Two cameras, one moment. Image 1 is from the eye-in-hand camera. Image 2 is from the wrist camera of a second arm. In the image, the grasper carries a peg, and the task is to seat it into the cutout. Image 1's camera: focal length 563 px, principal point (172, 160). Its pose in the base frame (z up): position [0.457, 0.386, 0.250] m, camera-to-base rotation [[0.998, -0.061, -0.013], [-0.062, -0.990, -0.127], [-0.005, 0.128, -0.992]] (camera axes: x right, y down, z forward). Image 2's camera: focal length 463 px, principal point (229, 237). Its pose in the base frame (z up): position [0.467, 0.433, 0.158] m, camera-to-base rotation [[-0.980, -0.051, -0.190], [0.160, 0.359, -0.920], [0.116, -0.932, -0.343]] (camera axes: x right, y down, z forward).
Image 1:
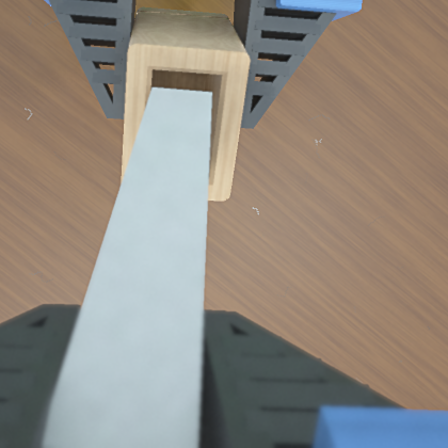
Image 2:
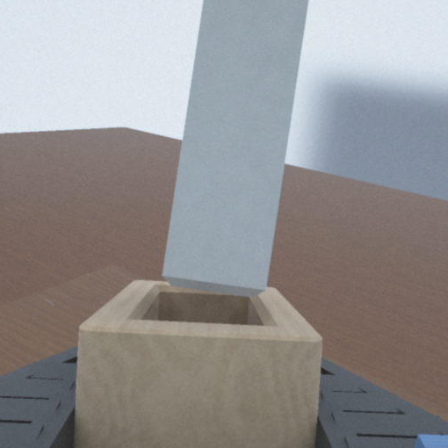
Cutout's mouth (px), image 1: (182, 128)
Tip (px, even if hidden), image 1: (178, 136)
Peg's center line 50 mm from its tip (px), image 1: (154, 291)
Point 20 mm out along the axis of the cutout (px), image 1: (185, 169)
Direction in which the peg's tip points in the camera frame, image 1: [0.08, -0.46, 0.89]
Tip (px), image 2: (210, 283)
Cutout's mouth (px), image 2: (204, 301)
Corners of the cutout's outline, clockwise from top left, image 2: (160, 285), (249, 290), (268, 324), (136, 317)
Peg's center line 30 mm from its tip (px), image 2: (241, 72)
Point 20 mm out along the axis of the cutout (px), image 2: (212, 156)
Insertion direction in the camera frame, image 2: [-0.06, 1.00, 0.04]
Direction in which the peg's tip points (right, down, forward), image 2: [-0.15, 0.99, 0.00]
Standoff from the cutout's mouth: 2.4 mm
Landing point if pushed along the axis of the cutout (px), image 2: (209, 300)
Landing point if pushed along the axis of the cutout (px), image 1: (178, 132)

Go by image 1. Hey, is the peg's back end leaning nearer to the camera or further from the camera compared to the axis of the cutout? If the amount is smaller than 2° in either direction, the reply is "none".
none

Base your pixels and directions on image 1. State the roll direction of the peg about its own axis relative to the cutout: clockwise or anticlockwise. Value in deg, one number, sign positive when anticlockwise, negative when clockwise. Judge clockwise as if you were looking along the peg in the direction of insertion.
+1.4

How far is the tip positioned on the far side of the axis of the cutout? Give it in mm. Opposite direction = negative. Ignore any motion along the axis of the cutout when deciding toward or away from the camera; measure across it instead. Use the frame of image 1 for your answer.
+0.9

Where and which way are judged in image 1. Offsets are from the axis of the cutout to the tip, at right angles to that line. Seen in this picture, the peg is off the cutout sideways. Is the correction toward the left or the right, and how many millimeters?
Toward the right, 0.8 mm

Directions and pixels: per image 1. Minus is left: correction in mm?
0.8 mm

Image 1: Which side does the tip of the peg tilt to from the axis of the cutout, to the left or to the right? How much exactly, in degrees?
Right, 5.4°

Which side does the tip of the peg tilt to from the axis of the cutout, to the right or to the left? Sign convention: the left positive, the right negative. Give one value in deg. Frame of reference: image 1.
-5.4

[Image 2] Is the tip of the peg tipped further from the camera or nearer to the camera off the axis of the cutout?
Nearer
